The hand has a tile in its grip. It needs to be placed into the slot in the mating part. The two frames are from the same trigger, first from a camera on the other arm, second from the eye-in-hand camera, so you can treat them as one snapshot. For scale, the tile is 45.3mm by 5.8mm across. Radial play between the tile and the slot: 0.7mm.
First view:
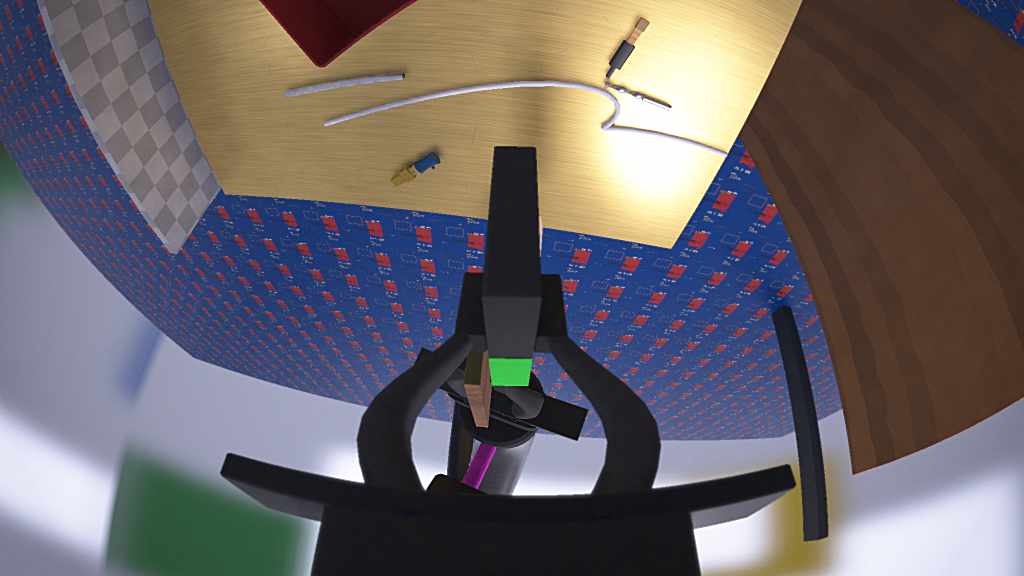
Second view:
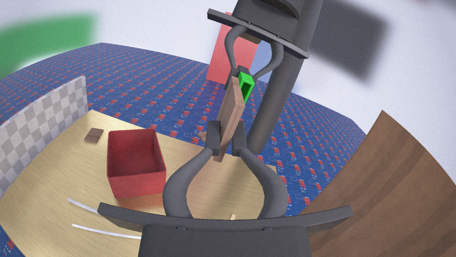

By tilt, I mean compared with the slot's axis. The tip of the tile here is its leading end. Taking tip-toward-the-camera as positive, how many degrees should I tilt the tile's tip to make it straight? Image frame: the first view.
2 degrees
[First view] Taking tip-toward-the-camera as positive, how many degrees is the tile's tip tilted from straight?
-2 degrees
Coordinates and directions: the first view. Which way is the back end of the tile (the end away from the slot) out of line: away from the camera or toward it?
Toward it
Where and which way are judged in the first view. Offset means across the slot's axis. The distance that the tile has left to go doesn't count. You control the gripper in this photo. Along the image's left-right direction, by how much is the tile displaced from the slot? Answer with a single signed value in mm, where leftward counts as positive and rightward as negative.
+13 mm
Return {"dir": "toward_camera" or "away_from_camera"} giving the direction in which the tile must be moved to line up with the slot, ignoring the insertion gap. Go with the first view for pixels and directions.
{"dir": "away_from_camera"}
